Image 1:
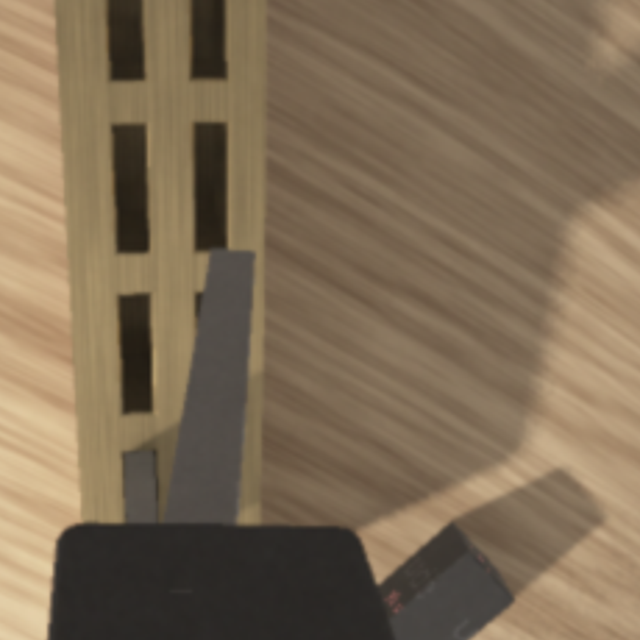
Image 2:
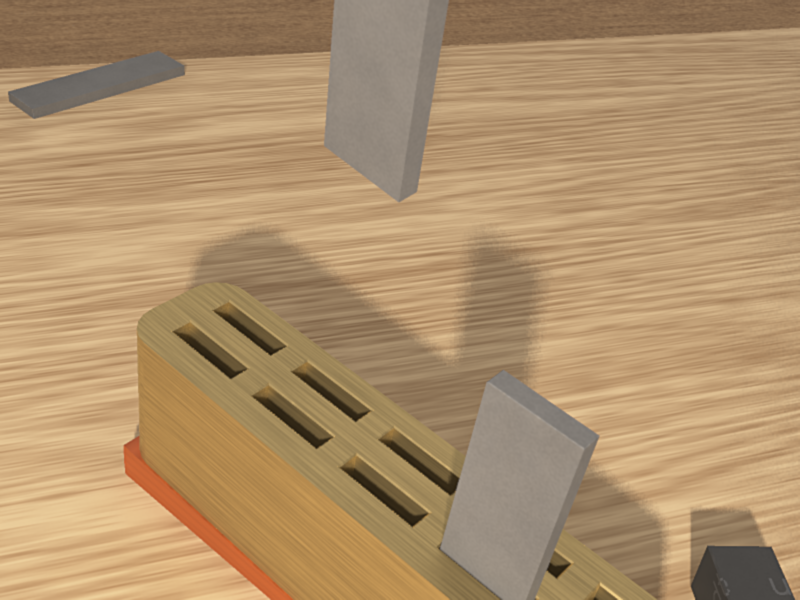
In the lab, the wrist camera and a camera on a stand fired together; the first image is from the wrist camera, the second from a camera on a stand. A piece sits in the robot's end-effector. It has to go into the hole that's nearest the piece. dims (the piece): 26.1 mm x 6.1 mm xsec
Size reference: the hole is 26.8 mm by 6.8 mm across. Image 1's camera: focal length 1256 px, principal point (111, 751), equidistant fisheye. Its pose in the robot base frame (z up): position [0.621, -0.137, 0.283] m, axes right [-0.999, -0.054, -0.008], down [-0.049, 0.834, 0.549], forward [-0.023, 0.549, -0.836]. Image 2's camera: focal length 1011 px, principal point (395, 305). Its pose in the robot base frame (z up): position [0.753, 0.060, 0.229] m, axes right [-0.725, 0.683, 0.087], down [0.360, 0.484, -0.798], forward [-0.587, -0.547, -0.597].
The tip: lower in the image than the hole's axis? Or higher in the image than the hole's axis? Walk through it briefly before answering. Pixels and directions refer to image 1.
Tip at (229, 336), hole at (211, 188)
Gap along the axis ≈ 80.0 mm
Pushed straight in, it lands at (196, 209)
Its miss has a component of 21.8 px toward the bottom of the picture
Scale that way ≈ 4.8 px/mm
Offset = 21.8 / 4.8 = 4.5 mm
Answer: Lower
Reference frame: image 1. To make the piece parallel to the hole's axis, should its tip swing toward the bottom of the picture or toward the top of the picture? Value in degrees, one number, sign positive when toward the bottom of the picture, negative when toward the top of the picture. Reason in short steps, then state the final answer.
Tip at (229, 336)
30 mm back along its center line: (218, 430)
If it were straight, that would be at (248, 416)
The difference has a component of 15.8 px toward the bottom of the picture
At about 7.66 px/mm, that's 15.8 / 7.66 = 2.1 mm
Its rear end leans asin(2.1 / 30) = 4° that way, so its tip points toward the top of the picture
Answer: 4
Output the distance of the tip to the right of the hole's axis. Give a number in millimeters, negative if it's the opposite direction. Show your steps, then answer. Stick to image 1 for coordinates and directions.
Tip at (229, 336), hole at (211, 188)
Gap along the axis ≈ 80.0 mm
Pushed straight in, it lands at (196, 209)
Its miss has a component of 13.8 px to the left
Scale that way ≈ 5.06 px/mm
Offset = 13.8 / 5.06 = 2.7 mm
Answer: -2.7
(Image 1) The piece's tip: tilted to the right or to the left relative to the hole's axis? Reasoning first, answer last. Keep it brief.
Tip at (229, 336)
30 mm back along its center line: (218, 430)
If it were straight, that would be at (248, 416)
The difference has a component of 29.4 px to the left
At about 8.35 px/mm, that's 29.4 / 8.35 = 3.5 mm
Its rear end leans asin(3.5 / 30) = 7° that way, so its tip points to the right
Answer: Right
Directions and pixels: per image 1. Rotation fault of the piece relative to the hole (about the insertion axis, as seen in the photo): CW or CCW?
CW
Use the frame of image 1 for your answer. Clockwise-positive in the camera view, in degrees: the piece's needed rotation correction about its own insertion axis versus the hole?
-2°
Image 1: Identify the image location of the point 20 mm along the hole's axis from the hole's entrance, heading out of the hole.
(218, 210)
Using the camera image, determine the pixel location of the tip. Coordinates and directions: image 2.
(369, 169)
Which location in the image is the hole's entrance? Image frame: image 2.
(330, 389)
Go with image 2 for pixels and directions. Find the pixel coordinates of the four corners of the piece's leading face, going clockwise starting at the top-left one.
(323, 146), (342, 137), (416, 192), (398, 203)
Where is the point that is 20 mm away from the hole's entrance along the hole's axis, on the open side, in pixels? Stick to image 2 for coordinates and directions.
(338, 339)
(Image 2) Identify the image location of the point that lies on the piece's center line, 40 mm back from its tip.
(386, 22)
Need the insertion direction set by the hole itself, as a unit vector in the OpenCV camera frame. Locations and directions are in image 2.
[-0.14, 0.76, 0.63]
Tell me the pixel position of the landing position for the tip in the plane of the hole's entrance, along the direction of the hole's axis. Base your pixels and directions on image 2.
(334, 402)
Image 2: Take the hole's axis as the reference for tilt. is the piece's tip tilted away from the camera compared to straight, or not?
yes
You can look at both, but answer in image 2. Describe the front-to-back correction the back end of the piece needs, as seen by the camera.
Leaning away from the camera
